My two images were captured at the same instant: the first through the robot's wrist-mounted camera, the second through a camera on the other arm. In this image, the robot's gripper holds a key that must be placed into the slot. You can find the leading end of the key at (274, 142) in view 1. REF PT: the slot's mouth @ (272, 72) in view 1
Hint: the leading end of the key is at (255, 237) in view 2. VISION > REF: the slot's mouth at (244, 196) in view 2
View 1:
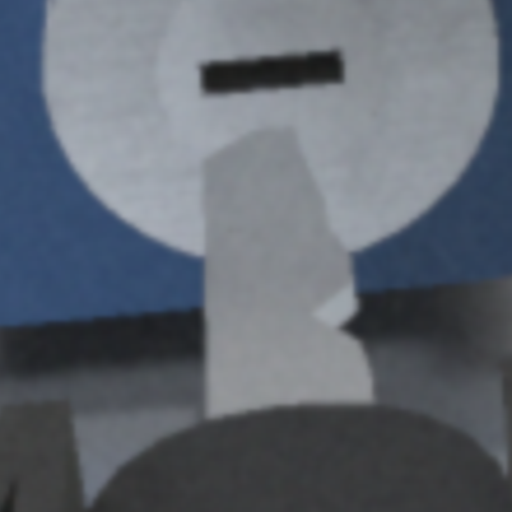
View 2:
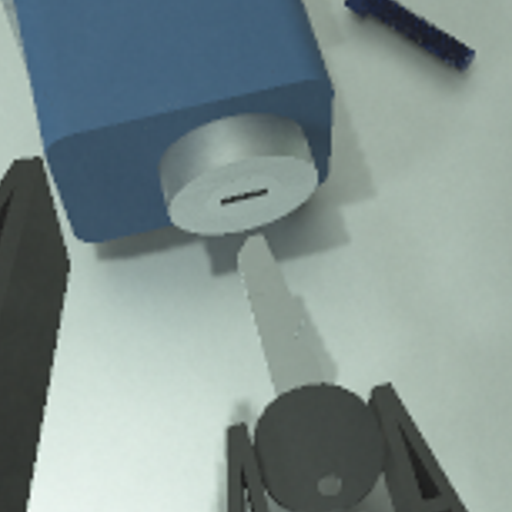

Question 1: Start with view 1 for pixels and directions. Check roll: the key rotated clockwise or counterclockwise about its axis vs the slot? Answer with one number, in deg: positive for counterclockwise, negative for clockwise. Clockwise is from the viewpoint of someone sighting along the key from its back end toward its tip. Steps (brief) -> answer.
Across its tip, its midline runs from (253, 144) to (296, 140)
Matched to the slot, that would run from (253, 144) to (296, 140)
So it's rolled about 0°
So: 0
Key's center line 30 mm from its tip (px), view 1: (293, 427)
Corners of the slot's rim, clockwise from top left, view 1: (198, 62), (342, 48), (345, 82), (202, 96)
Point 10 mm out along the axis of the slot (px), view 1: (276, 151)
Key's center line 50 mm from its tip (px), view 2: (333, 502)
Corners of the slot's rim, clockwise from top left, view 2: (220, 199), (267, 187), (268, 193), (221, 205)
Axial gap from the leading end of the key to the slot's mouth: 8.8 mm
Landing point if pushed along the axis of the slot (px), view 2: (243, 196)
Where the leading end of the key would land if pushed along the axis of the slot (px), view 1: (270, 73)
